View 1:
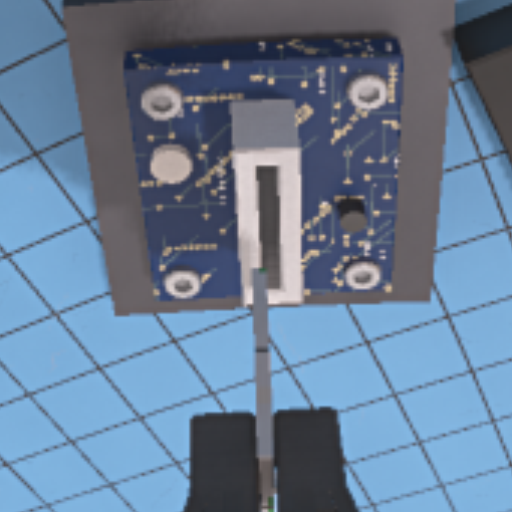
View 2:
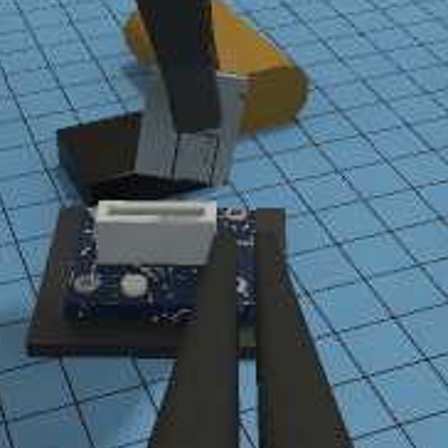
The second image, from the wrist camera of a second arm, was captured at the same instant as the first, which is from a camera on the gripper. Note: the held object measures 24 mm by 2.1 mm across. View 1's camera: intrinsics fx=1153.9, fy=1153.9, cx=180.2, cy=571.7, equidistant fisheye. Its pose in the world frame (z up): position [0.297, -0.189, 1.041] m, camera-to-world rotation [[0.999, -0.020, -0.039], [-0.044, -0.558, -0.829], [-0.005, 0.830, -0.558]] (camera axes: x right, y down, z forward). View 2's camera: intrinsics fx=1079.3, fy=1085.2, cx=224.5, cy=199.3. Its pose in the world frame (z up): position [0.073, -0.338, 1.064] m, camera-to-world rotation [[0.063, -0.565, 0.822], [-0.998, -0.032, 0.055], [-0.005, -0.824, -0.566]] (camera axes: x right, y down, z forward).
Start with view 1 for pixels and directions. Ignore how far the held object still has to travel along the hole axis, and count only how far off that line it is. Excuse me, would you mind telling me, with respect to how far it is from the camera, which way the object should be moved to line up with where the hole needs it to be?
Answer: Nearer the camera
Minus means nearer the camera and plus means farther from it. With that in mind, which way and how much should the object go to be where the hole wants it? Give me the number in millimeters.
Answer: -7 mm
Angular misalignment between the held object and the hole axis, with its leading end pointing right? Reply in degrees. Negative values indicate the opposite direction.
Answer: 1.2
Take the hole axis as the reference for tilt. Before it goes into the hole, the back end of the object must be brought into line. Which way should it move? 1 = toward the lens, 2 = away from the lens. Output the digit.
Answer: 1
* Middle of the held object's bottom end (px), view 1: [261, 316]
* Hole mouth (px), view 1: [269, 231]
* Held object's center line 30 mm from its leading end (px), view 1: [267, 487]
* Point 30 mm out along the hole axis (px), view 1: [280, 368]
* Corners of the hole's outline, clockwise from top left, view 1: [256, 167], [278, 166], [282, 290], [262, 291]
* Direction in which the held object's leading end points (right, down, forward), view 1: [0.01, -0.91, 0.41]
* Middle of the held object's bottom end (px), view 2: [180, 178]
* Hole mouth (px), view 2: [156, 211]
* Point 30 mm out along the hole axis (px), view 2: [151, 112]
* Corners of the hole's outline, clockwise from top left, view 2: [109, 207], [203, 207], [203, 215], [107, 214]
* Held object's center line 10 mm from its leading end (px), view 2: [186, 145]
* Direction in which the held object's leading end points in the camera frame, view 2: [-0.17, 0.80, 0.58]
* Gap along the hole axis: 12 mm
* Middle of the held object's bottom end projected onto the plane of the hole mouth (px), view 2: [182, 215]
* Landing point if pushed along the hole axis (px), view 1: [258, 266]
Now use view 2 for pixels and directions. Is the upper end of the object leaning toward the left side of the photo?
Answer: No
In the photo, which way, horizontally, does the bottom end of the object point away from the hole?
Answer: Left
